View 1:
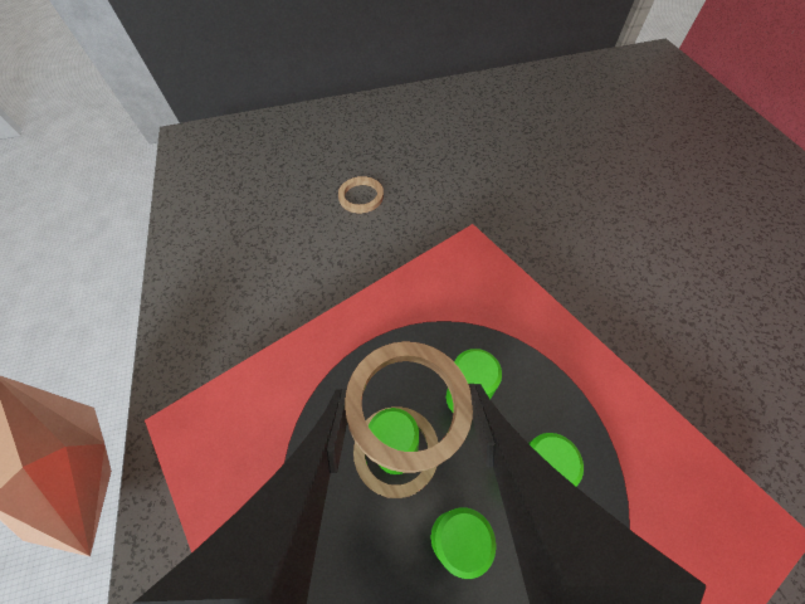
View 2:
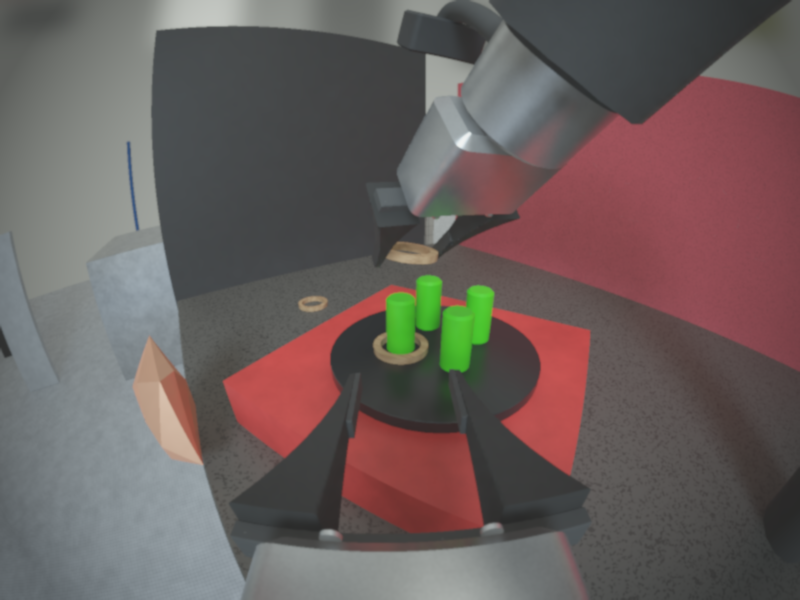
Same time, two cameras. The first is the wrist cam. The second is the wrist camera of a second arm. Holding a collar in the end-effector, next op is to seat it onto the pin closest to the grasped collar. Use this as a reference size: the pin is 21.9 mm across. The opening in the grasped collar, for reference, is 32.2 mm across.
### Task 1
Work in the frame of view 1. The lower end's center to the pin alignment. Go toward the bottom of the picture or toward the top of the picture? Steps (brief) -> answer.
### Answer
Lower end at x=408, y=405, pin at x=392, y=433
Gap along the axis ≈ 29.8 mm
Pushed straight on, it lands at x=408, y=424
Its miss has a component of 8.5 px toward the top of the picture
Scale that way ≈ 2.5 px/mm
Offset = 8.5 / 2.5 = 3.4 mm
Answer: Down
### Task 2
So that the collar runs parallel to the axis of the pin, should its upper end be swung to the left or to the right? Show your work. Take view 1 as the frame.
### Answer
Lower end at x=408, y=405
10 mm back along its center line: x=411, y=397
If it were straight, that would be at x=407, y=396
The difference has a component of 4.0 px to the right
At about 3.09 px/mm, that's 4.0 / 3.09 = 1.3 mm
Its upper end leans asin(1.3 / 10) = 7° that way, so its lower end points to the left
Answer: Left
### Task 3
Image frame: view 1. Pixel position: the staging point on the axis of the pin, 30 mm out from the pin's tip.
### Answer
x=388, y=415
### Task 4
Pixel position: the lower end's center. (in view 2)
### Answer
x=407, y=255
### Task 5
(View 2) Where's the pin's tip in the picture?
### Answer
x=400, y=297
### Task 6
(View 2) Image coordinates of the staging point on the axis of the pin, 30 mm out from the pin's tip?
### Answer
x=400, y=257
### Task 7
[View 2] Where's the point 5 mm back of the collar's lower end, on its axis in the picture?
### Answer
x=408, y=249
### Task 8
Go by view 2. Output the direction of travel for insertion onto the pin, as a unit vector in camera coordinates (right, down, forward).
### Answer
[0.00, 0.92, 0.40]
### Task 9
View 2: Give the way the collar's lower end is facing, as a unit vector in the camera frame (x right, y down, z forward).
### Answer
[-0.12, 0.93, 0.36]
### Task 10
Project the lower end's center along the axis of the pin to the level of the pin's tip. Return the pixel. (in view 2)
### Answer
x=407, y=294
